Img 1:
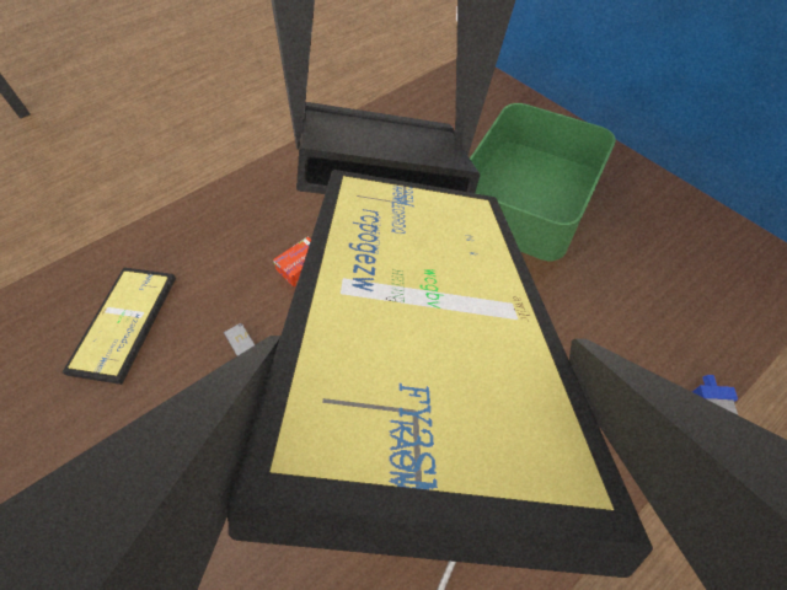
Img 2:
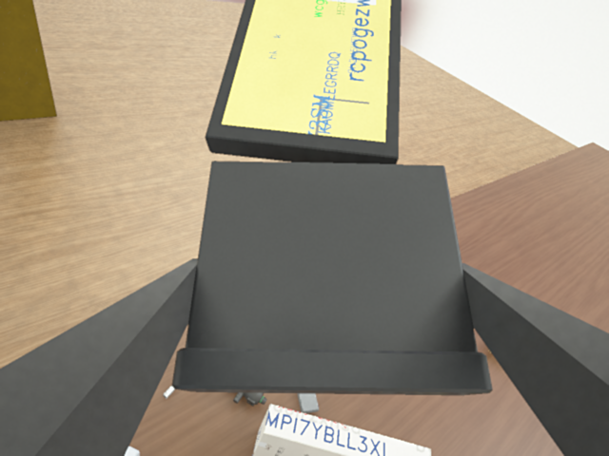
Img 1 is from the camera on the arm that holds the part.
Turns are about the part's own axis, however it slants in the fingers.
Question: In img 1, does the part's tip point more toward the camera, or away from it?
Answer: away
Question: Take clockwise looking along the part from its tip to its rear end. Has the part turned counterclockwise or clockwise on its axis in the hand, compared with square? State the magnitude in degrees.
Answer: counterclockwise, 9 degrees
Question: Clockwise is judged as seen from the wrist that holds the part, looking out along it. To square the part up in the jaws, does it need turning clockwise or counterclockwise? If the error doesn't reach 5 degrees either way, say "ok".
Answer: counterclockwise
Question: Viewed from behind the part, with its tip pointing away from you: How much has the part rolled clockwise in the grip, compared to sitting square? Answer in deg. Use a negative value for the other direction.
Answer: 9
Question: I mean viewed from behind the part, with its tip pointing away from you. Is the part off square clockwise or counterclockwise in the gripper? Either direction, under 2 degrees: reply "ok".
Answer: clockwise
